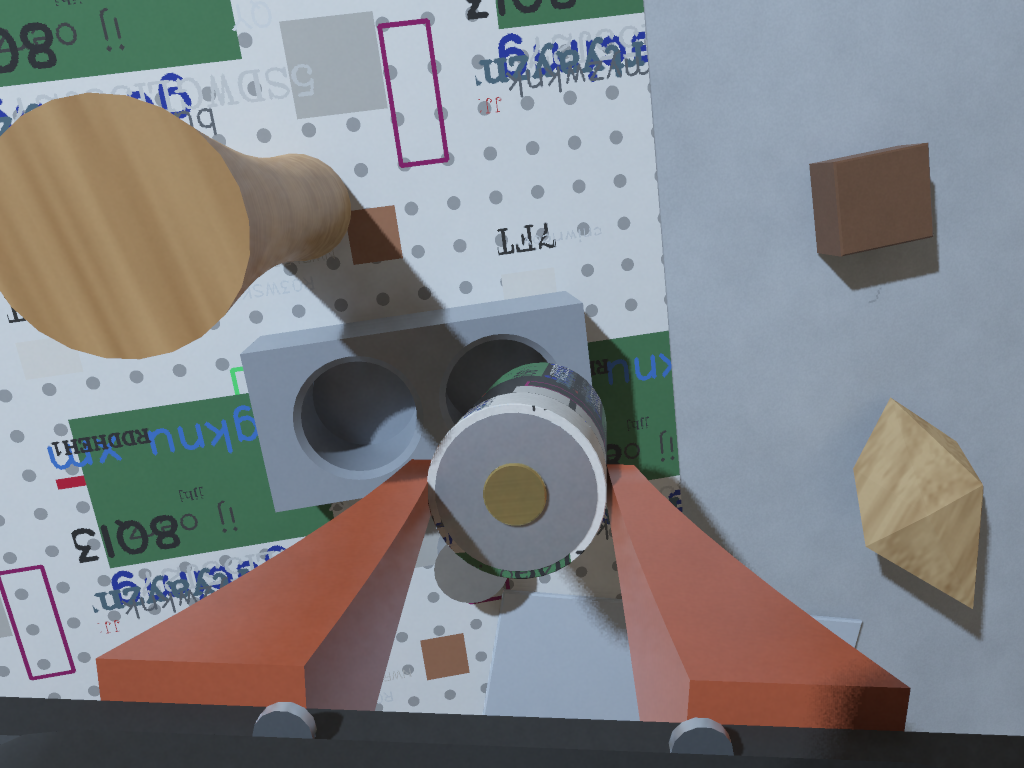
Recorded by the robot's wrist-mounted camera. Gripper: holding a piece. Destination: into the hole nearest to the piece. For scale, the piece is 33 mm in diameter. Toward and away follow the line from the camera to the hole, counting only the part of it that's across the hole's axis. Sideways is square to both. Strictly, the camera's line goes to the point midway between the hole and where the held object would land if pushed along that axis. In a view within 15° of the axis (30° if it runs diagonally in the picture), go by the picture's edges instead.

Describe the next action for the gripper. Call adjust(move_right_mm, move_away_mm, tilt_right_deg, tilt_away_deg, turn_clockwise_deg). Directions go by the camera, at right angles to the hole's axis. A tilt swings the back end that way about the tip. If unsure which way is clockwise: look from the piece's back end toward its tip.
adjust(-6.6, -3.0, 10, 10, 0)
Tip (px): [542, 425]
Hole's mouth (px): [502, 396]
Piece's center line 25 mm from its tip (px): [533, 447]
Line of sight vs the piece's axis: 12°
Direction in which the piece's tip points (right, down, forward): [0.12, -0.15, 0.98]
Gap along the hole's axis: 30.4 mm
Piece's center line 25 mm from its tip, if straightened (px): [558, 457]
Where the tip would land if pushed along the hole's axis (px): [526, 395]
